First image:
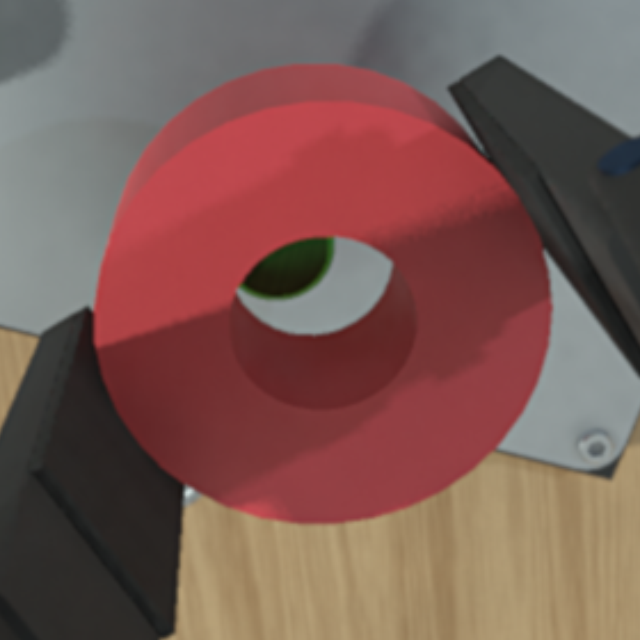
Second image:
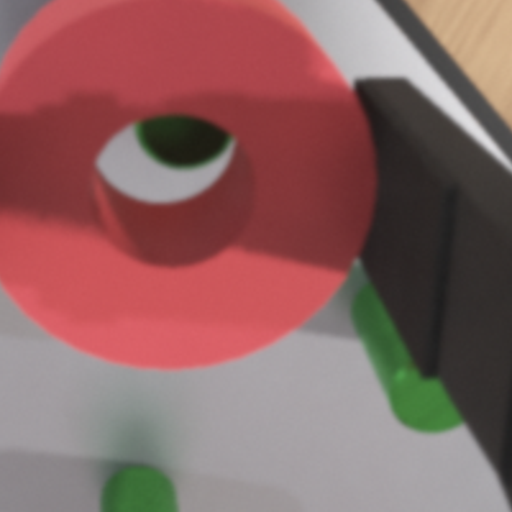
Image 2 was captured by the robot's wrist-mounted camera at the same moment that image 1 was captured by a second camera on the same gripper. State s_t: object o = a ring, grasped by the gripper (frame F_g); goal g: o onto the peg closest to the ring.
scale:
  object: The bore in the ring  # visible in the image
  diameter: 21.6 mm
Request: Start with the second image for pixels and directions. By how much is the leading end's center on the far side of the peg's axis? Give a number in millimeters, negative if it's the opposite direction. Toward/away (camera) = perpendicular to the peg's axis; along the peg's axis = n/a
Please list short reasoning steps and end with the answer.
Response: The second image: leading end at (162,135), peg at (186,124)
The first image: leading end at (310,259), peg at (277,249)
Let g be the gap along the axis, d the offset away from the second image's camera, and s the offset to the right in the second image
s ≈ -3.9 mm
In the second image it looks 0.7 mm out along the axis: 0.34 g + 0.94 d + 0.03 s = 0.7
In the first image it looks 1.7 mm out along the axis: 0.34 g - 0.73 d + 0.59 s = 1.7
Solving: g = 7.7 mm, d = -1.9 mm
Final answer: -1.9

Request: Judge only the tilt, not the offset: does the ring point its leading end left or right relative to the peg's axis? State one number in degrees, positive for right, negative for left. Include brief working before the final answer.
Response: Leading end at (162,135)
20 mm back along its center line: (172,187)
If it were straight, that would be at (172,187)
The difference has a component of 0.0 px right
At about 7.67 px/mm, that's 0.0 / 7.67 = 0.0 mm
Its back end leans asin(0.0 / 20) = 0° that way
Final answer: 0

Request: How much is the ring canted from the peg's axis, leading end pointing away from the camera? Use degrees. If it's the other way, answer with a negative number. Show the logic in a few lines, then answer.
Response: Leading end at (162,135)
20 mm back along its center line: (172,187)
If it were straight, that would be at (172,187)
The difference has a component of 0.0 px closer to the camera
At about 7.08 px/mm, that's 0.0 / 7.08 = 0.0 mm
Its back end leans asin(0.0 / 20) = 0° that way
Final answer: 0
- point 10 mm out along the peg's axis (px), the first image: (280,275)
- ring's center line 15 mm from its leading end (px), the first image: (318,302)
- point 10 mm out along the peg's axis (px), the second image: (191,146)
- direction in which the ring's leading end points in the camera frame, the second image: [0.00, -0.30, 0.95]
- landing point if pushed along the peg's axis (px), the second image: (159,118)
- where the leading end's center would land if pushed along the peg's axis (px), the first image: (306,239)

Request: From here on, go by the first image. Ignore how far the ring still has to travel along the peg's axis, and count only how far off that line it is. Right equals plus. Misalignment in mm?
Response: 4.3 mm
